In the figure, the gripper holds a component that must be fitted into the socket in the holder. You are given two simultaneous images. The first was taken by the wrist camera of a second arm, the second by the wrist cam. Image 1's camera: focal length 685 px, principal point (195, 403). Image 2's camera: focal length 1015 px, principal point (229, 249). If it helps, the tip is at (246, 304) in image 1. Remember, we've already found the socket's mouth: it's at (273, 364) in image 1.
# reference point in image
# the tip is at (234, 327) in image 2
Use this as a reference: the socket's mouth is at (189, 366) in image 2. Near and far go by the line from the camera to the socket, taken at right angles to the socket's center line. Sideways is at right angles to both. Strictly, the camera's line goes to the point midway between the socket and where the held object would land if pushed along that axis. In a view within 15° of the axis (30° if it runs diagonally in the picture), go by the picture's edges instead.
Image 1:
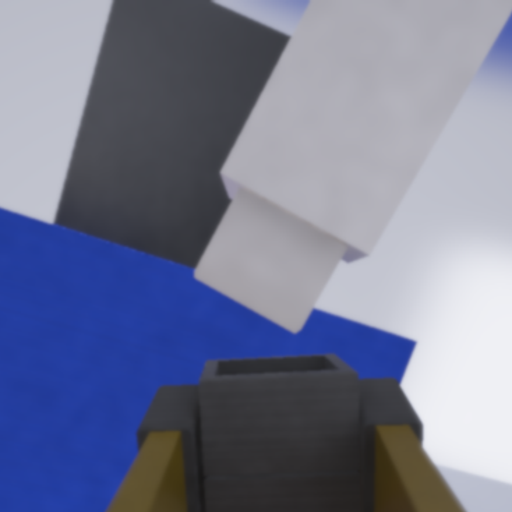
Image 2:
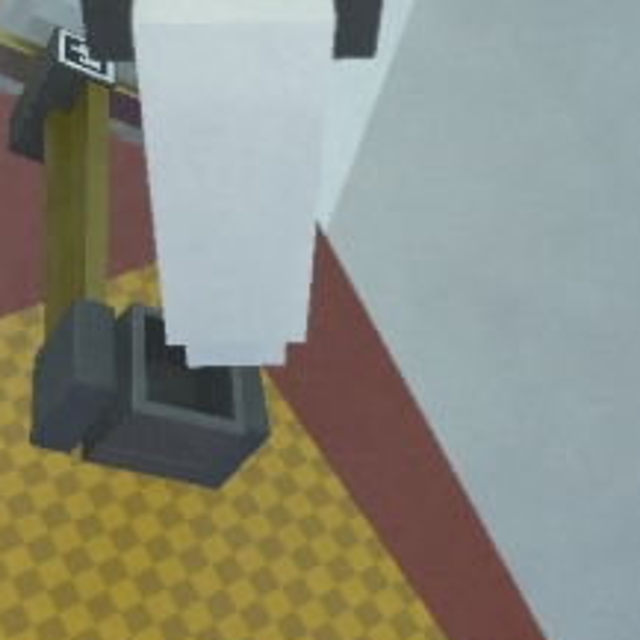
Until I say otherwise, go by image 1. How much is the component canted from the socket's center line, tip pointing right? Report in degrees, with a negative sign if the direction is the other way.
-32
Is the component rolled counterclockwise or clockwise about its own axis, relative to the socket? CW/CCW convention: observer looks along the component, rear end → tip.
Clockwise
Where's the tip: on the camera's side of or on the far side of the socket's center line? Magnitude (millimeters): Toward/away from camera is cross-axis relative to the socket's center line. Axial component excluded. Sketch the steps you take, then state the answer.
Image 1: tip at (246, 304), socket at (273, 364)
Image 2: tip at (234, 327), socket at (189, 366)
Let g be the gap along the axis, d the offset away from image 1's camera, and s the offset to the right in image 1
s ≈ -4.1 mm
In image 1 it looks 10.0 mm out along the axis: 0.99 g + 0.13 d = 10.0
In image 2 it looks 11.6 mm out along the axis: 0.68 g - 0.57 d - 0.46 s = 11.6
Solving: g = 10.7 mm, d = -4.3 mm
Final answer: Camera's side, 4.3 mm
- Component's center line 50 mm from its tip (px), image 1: (409, 10)
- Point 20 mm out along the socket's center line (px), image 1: (269, 246)
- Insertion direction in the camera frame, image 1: [0.06, 0.98, 0.18]
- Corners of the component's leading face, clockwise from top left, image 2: (190, 291), (276, 289), (281, 364), (190, 366)
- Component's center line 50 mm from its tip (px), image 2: (233, 151)
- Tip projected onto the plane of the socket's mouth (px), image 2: (206, 353)
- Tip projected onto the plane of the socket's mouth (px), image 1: (249, 369)
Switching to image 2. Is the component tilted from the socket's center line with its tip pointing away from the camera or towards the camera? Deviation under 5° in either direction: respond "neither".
Away
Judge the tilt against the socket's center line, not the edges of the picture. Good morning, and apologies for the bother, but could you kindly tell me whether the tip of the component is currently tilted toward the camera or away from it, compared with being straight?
Away
